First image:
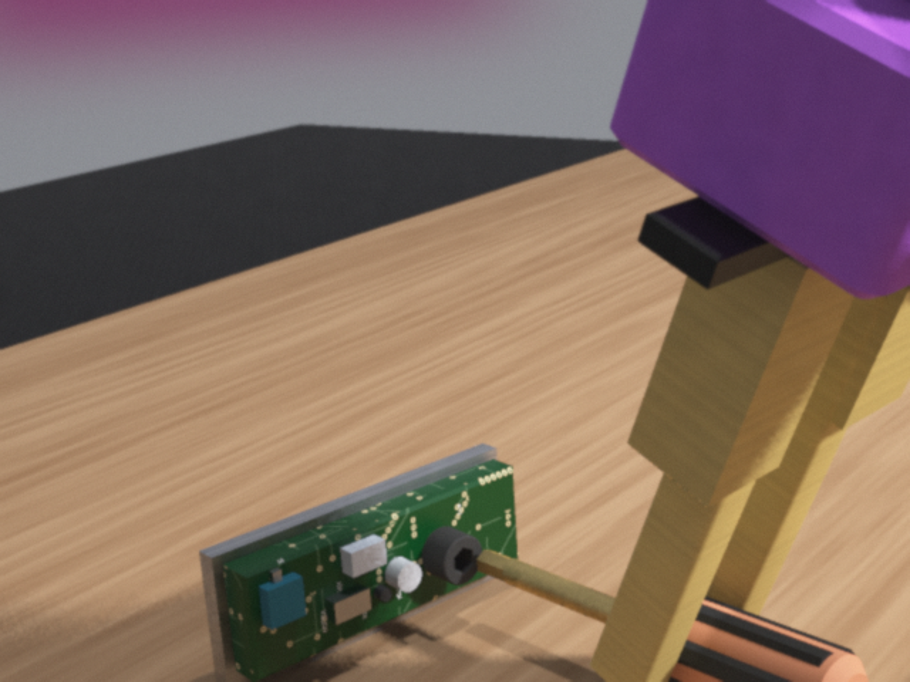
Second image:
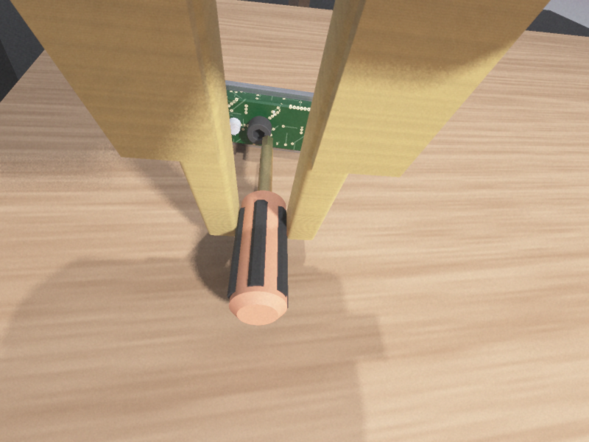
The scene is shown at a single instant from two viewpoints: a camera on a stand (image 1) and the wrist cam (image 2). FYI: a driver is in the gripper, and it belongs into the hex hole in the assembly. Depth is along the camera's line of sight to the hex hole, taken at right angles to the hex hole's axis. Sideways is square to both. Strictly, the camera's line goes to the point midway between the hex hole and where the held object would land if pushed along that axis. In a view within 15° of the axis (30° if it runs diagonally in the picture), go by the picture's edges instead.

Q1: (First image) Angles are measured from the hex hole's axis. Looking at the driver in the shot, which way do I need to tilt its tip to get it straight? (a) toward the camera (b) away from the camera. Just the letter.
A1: b
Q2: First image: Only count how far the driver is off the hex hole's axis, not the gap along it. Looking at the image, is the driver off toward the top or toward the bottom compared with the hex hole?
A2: It's off toward the top of the image.
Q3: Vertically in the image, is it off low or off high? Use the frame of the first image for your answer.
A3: High
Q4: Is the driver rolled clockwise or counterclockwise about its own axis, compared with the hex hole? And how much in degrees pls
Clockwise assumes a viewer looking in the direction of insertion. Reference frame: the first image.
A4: Counterclockwise, 1 degree
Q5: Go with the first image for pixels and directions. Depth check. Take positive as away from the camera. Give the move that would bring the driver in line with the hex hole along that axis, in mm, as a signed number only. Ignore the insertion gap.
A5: -5
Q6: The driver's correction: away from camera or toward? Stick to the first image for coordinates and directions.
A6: Toward the camera.
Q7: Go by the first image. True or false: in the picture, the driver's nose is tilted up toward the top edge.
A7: False
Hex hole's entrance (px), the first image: (464, 560)
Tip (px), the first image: (484, 560)
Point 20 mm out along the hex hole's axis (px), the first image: (516, 584)
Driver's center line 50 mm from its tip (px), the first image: (633, 619)
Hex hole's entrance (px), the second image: (258, 135)
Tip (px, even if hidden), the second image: (267, 140)
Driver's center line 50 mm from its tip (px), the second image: (264, 200)
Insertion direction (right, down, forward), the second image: [0.03, -0.71, 0.70]
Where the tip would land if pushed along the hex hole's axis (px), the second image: (267, 138)
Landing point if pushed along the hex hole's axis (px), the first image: (479, 558)
